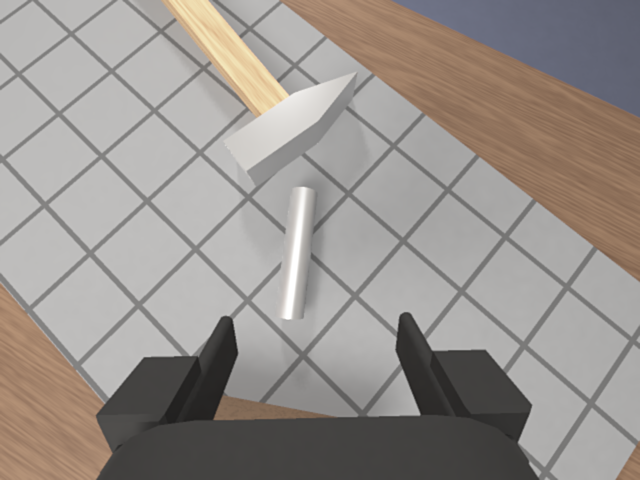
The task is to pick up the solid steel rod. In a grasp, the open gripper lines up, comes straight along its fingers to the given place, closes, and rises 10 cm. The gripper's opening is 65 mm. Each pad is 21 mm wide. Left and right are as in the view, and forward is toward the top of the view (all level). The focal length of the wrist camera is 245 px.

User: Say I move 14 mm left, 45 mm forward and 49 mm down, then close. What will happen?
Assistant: It's held firmly, and lifts cleanly.

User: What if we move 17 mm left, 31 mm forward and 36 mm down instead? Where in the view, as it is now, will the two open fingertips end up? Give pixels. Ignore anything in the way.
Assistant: (231, 265) and (344, 263)

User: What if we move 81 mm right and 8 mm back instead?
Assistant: (437, 355) and (597, 352)
